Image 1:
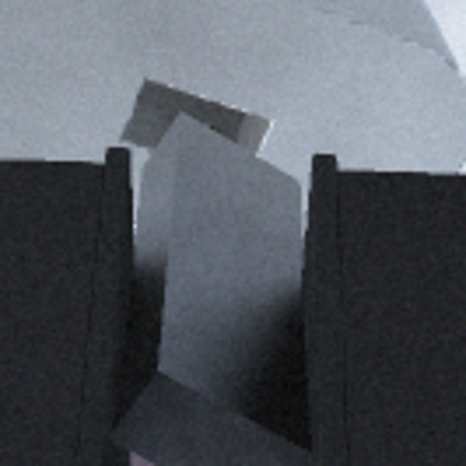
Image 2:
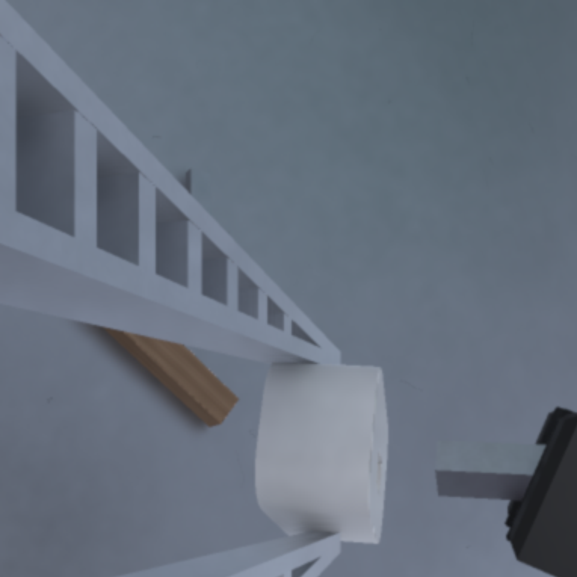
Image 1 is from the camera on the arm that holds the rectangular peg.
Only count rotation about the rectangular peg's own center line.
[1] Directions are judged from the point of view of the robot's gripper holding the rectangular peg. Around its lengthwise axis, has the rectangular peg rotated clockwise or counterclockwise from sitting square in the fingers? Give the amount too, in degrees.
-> Clockwise, 31.1°

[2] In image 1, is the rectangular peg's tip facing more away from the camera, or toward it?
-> Away

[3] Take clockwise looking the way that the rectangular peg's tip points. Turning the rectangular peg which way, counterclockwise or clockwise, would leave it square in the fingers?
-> Counterclockwise
